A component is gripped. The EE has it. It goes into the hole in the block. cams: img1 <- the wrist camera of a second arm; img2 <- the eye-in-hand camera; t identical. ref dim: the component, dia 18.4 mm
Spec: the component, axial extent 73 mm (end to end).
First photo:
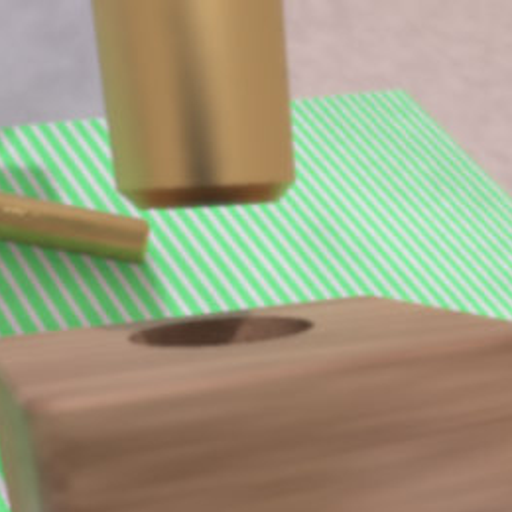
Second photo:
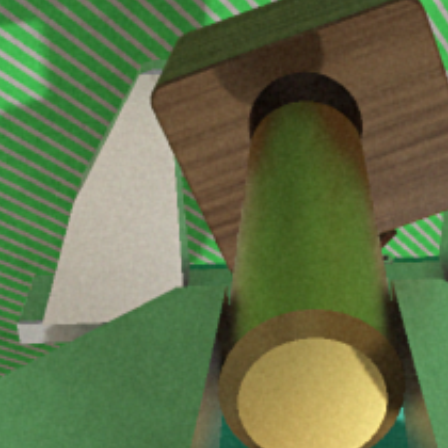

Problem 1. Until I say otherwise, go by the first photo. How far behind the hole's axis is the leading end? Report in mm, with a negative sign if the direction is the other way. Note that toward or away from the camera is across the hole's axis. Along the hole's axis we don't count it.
0
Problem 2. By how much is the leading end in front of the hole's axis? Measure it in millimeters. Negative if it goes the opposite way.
0
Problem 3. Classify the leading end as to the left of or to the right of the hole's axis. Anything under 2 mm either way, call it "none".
none
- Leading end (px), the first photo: (209, 205)
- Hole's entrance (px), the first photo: (222, 330)
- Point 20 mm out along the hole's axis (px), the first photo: (202, 133)
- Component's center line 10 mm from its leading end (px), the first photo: (198, 102)
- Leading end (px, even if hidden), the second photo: (306, 151)
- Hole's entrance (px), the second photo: (306, 127)
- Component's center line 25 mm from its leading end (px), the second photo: (308, 211)
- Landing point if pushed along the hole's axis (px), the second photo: (306, 127)
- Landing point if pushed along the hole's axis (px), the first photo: (222, 330)
